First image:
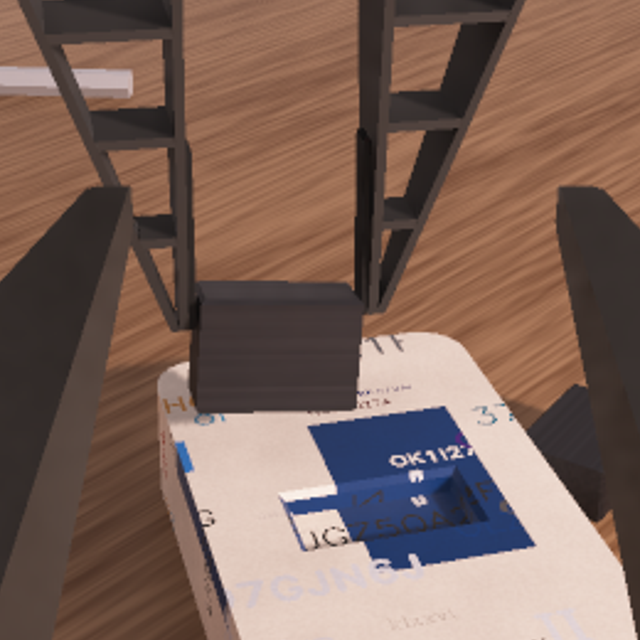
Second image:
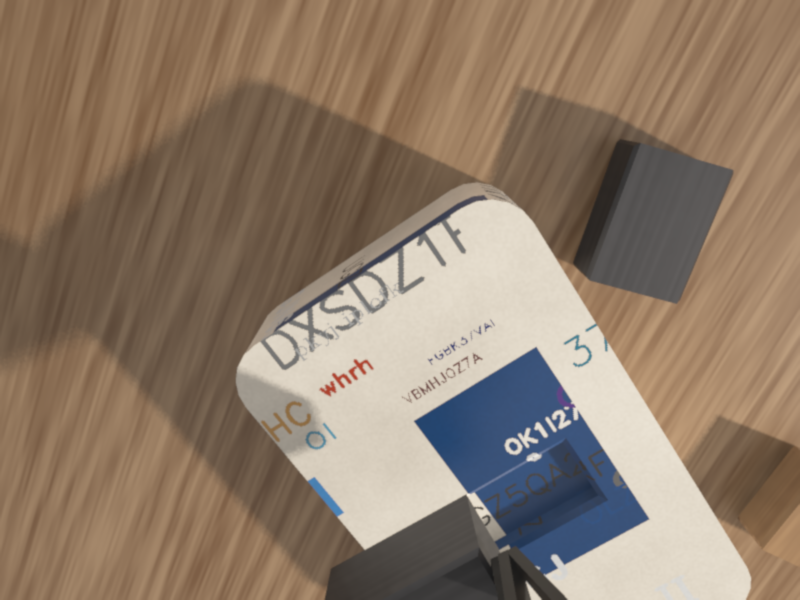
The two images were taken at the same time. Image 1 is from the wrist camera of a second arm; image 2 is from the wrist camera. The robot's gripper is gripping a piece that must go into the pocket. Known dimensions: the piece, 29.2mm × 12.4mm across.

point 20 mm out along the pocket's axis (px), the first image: (384, 412)
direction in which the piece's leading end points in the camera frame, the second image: [0.00, -0.12, 0.99]
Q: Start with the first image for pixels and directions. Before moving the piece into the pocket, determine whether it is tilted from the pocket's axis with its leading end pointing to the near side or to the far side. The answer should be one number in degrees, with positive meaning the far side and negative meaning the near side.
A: -10
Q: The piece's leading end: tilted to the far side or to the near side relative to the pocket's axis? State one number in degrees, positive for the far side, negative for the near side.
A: -10
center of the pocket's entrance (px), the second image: (516, 509)
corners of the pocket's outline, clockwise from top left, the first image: (285, 495), (451, 470), (481, 517), (307, 546)
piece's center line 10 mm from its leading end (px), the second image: (415, 586)
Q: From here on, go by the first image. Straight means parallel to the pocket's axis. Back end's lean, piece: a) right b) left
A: a
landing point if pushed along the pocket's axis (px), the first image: (272, 478)
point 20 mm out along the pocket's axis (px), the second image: (534, 575)
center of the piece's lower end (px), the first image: (271, 401)
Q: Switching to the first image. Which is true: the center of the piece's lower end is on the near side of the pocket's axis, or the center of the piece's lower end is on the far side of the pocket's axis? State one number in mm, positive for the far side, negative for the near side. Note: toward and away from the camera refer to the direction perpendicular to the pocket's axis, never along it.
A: 9
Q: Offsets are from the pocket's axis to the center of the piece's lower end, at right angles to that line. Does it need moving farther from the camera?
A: No.
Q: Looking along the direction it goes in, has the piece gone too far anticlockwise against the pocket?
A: No
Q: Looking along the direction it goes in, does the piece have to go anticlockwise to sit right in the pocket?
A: Yes
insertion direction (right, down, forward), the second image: [-0.01, -0.31, 0.95]
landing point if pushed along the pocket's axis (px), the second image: (412, 502)
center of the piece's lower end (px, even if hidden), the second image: (414, 556)
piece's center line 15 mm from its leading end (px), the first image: (275, 323)
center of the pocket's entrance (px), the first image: (382, 506)
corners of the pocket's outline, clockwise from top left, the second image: (432, 520), (563, 445), (600, 498), (471, 569)
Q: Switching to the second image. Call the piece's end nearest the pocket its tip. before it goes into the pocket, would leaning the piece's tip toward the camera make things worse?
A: no
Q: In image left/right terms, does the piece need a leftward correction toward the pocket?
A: No
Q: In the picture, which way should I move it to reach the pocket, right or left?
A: right
